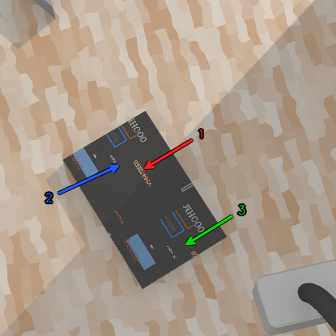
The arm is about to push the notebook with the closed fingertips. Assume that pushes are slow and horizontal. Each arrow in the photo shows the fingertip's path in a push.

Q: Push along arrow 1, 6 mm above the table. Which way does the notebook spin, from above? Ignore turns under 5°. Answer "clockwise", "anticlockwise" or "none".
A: anticlockwise

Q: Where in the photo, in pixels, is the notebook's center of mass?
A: [143, 199]

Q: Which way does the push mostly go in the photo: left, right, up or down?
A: left

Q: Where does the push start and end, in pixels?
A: From [191, 140] to [145, 167]
